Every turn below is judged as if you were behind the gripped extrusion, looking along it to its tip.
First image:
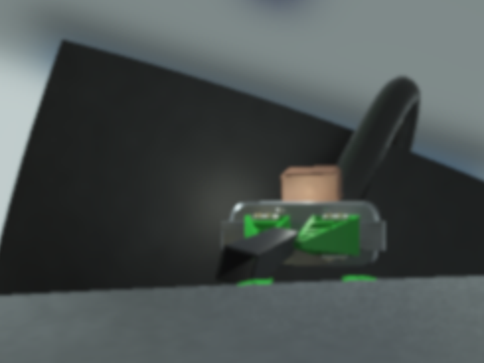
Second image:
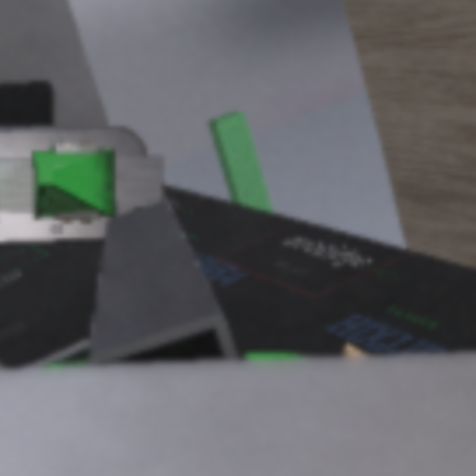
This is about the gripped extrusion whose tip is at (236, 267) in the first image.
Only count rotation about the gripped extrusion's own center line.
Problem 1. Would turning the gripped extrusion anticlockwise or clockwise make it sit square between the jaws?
Clockwise

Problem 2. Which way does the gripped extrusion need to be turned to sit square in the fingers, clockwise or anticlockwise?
Clockwise

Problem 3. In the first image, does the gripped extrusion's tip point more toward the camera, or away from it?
Toward
